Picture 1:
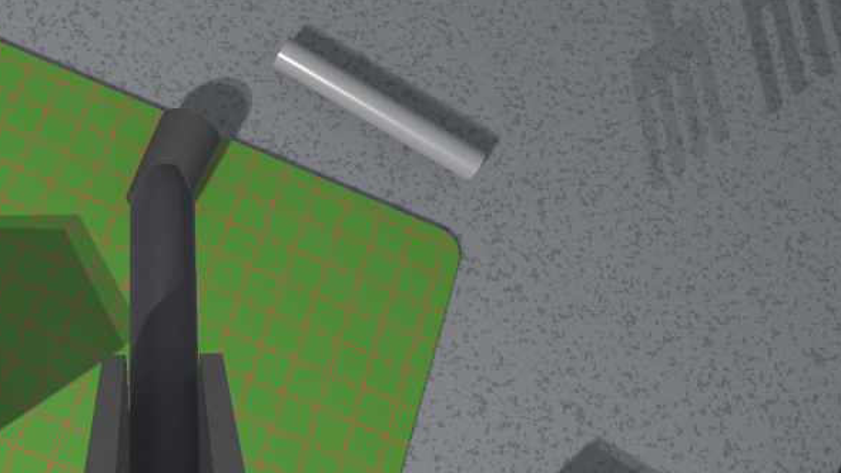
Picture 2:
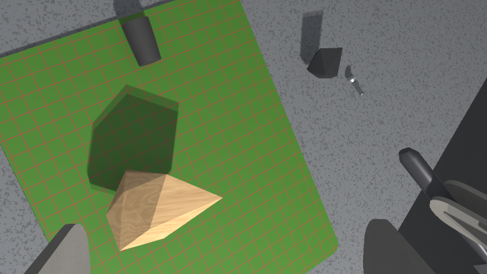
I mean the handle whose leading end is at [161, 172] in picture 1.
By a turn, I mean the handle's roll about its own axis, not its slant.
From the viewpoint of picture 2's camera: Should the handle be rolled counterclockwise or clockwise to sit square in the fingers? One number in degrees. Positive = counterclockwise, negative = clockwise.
-27

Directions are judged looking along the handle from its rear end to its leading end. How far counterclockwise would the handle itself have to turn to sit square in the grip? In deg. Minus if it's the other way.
27

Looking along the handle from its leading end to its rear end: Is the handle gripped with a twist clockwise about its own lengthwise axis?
No

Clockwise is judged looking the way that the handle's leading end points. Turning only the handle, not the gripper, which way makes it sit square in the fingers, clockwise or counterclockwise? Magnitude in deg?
Counterclockwise, 27°
